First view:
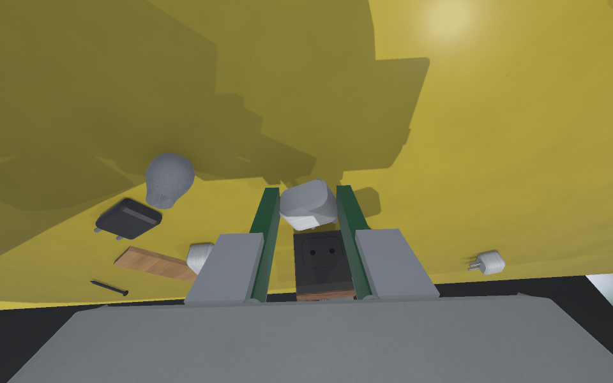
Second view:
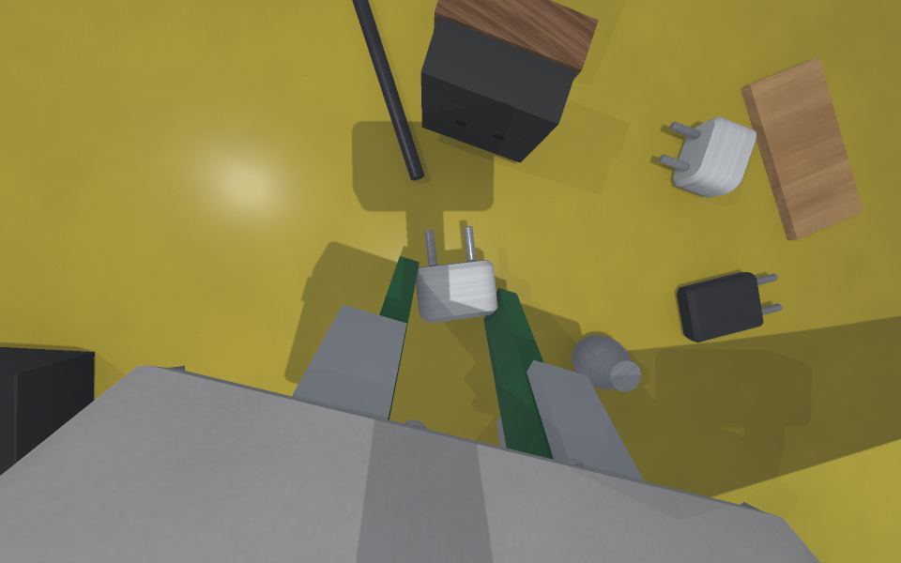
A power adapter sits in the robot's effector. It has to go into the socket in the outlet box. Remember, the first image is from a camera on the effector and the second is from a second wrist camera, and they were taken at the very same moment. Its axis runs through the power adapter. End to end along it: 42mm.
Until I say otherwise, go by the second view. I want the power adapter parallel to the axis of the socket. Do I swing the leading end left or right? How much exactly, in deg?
Right, 24°
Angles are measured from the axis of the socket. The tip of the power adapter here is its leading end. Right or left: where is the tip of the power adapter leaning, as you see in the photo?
left
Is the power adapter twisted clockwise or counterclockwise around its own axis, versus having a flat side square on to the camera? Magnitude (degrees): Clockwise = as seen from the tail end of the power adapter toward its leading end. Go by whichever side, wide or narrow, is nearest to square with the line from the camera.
Clockwise, 8°
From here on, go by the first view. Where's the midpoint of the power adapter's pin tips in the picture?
(324, 224)
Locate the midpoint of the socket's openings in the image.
(322, 251)
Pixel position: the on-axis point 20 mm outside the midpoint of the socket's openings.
(323, 241)
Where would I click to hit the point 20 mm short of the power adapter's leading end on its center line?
(313, 212)
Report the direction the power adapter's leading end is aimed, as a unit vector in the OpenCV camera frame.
[0.44, 0.57, 0.70]
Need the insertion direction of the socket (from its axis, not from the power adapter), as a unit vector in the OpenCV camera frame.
[0.03, 0.66, 0.75]
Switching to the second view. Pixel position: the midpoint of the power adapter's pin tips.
(448, 228)
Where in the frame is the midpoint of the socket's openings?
(480, 130)
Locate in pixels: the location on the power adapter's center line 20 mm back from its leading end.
(453, 270)
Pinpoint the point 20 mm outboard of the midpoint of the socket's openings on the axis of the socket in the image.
(467, 171)
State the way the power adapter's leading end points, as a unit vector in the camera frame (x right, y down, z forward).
[-0.11, -0.99, -0.08]
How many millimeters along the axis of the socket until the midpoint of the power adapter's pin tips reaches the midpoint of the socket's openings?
48.4 mm
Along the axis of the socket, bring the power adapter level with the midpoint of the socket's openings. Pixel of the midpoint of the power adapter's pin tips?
(480, 130)
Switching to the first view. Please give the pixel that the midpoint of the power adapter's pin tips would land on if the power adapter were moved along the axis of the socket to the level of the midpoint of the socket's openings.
(322, 251)
